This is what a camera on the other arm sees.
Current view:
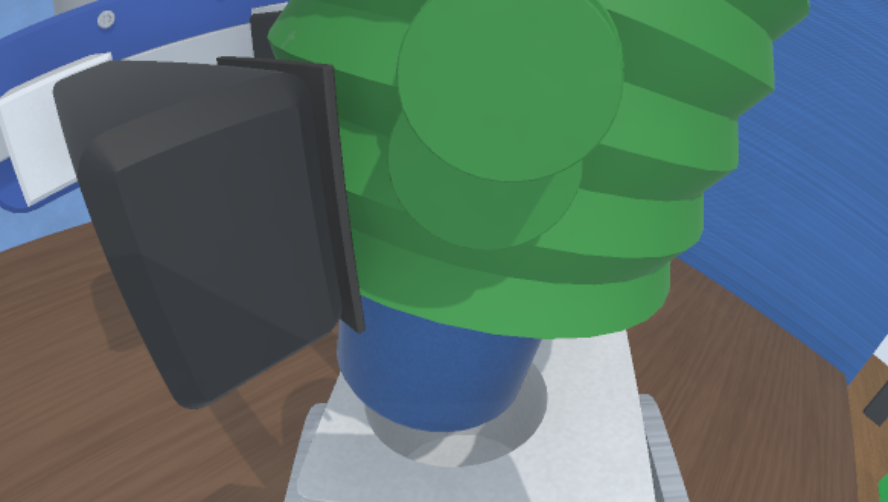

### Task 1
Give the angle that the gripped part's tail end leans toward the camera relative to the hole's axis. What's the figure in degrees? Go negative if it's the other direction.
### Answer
3
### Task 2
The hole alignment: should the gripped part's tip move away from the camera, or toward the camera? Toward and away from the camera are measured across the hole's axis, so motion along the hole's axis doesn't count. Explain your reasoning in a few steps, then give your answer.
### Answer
Tip at (429, 362), hole at (455, 392)
Gap along the axis ≈ 5.0 mm
Pushed straight in, it lands at (432, 389)
Its miss has a component of 5.5 px away from the camera
Scale that way ≈ 5.2 px/mm
Offset = 5.5 / 5.2 = 1.1 mm
Final answer: Toward
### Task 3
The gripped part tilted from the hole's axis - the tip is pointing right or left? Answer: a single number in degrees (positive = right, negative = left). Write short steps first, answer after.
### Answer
Tip at (429, 362)
30 mm back along its center line: (490, 140)
If it were straight, that would be at (409, 131)
The difference has a component of 80.1 px right
At about 10.4 px/mm, that's 80.1 / 10.4 = 7.7 mm
Its tail end leans asin(7.7 / 30) = 15° that way, so its tip points left
Final answer: -15
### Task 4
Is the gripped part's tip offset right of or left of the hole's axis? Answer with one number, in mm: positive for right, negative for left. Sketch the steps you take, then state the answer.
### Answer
Tip at (429, 362), hole at (455, 392)
Gap along the axis ≈ 5.0 mm
Pushed straight in, it lands at (432, 389)
Its miss has a component of 22.7 px left
Scale that way ≈ 7.37 px/mm
Offset = 22.7 / 7.37 = 3.1 mm
Final answer: -3.1
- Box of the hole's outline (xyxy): [365, 335, 546, 466]
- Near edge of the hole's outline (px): (464, 466)
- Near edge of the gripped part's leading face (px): (432, 431)
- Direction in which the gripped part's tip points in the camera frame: [-0.26, 0.71, 0.66]
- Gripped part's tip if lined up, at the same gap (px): (453, 365)
